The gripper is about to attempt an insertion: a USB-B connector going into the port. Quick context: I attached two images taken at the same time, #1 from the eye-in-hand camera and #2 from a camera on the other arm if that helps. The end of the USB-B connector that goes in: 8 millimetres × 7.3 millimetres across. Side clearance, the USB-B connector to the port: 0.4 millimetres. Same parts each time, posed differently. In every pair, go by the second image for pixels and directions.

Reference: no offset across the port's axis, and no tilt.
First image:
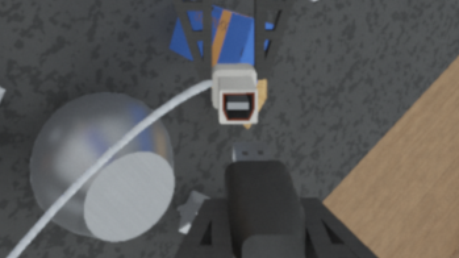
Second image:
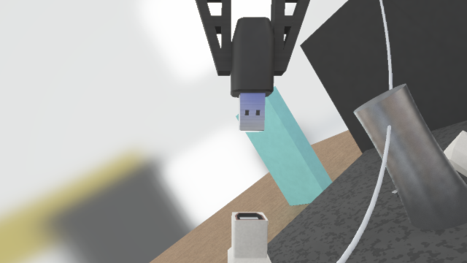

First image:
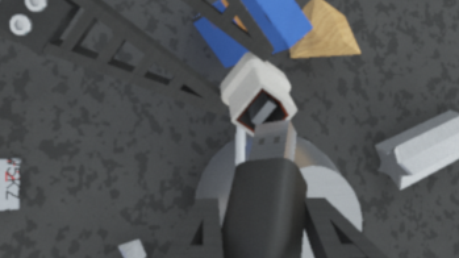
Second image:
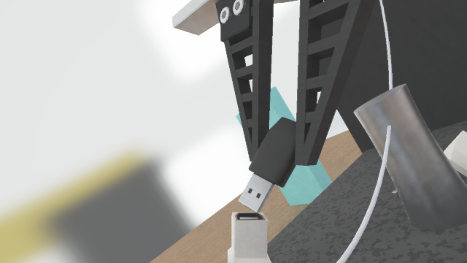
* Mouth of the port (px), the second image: (249, 216)
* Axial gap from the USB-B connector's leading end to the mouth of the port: 2.0 mm

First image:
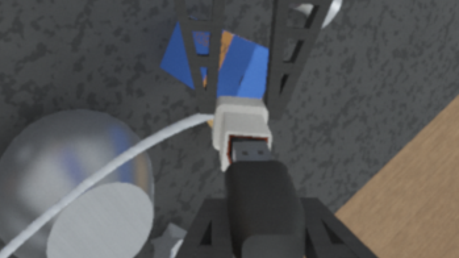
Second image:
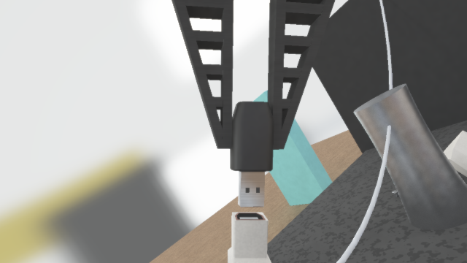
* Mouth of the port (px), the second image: (249, 216)
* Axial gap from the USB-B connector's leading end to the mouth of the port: 4.4 mm

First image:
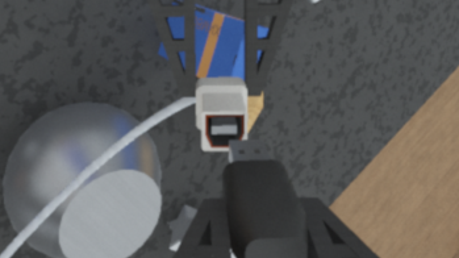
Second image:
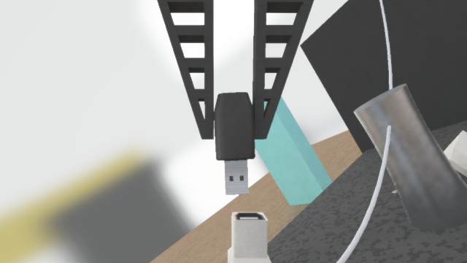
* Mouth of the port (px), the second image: (249, 216)
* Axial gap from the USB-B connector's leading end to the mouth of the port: 7.9 mm

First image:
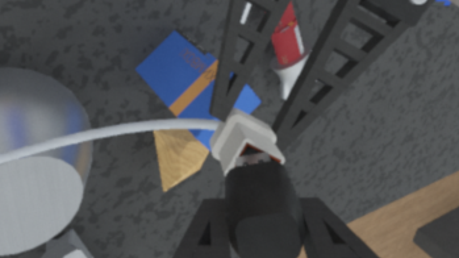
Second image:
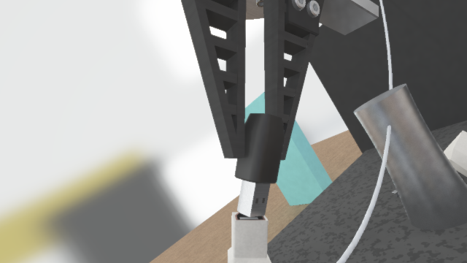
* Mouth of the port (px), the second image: (249, 216)
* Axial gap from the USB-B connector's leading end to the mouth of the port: 0.9 mm
